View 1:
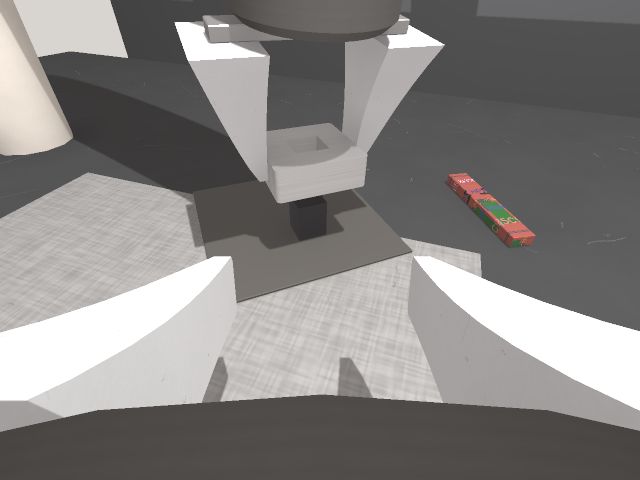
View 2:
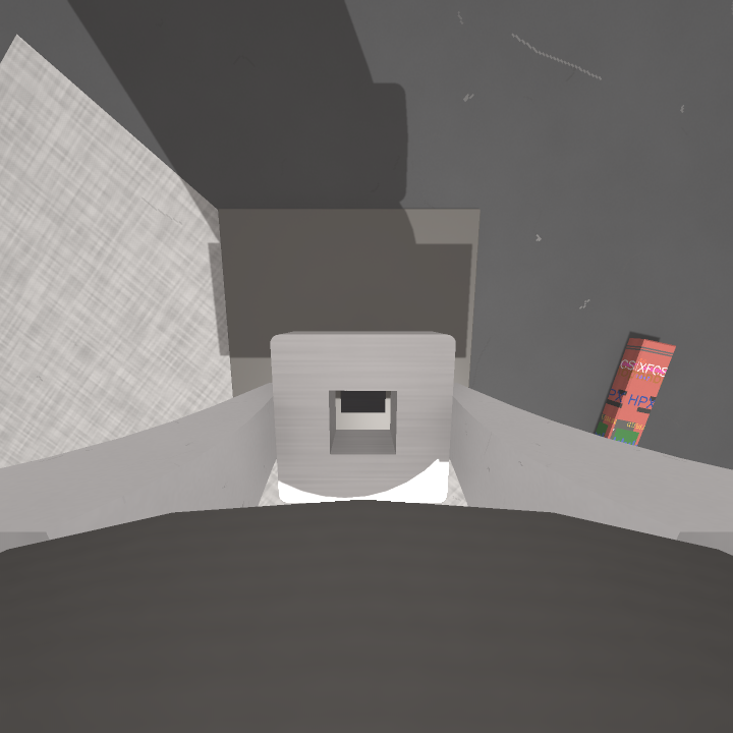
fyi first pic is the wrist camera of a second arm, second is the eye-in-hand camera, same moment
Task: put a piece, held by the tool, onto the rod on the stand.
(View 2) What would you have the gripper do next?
It's lined up and straight, so push it straight on.
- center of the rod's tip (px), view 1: [307, 197]
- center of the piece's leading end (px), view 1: [307, 173]
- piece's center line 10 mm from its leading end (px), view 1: [306, 157]
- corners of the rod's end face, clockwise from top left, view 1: [288, 193], [315, 188], [327, 202], [298, 208]
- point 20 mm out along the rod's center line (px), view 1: [306, 167]
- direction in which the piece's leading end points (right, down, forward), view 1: [-0.02, 0.78, 0.63]
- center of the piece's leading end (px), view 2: [363, 403]
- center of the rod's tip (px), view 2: [363, 391]
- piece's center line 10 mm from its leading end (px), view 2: [363, 413]
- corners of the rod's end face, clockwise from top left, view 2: [340, 369], [386, 369], [385, 413], [340, 413]
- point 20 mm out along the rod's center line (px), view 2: [363, 406]
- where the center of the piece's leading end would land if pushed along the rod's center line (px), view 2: [363, 391]
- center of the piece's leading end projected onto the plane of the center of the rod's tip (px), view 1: [307, 198]
